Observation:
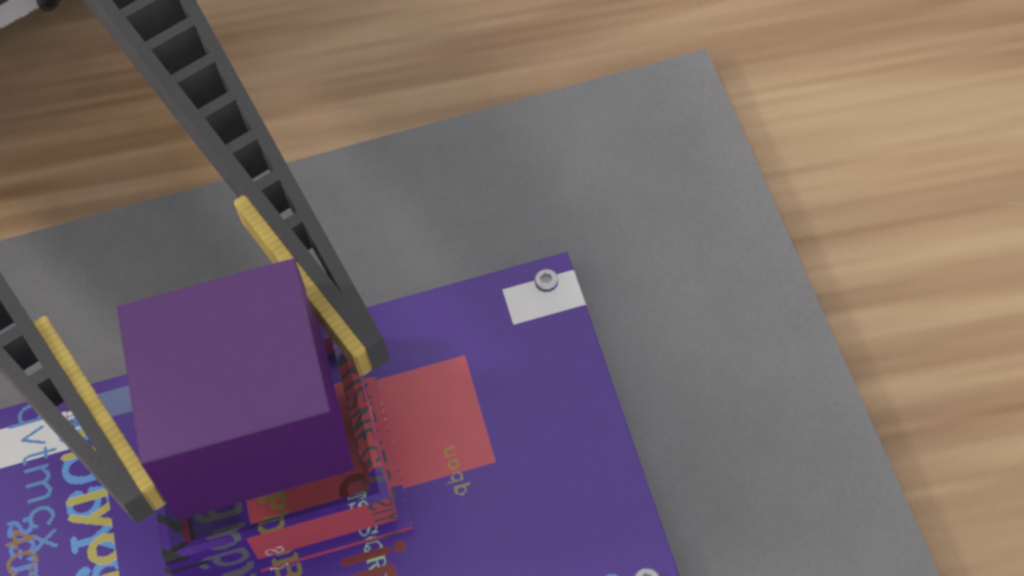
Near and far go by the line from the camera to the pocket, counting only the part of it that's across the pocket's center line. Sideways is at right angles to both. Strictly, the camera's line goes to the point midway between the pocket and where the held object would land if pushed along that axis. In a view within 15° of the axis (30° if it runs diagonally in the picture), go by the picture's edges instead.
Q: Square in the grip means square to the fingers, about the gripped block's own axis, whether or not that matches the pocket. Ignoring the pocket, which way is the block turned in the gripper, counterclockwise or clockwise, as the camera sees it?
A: It's turned clockwise in the gripper.
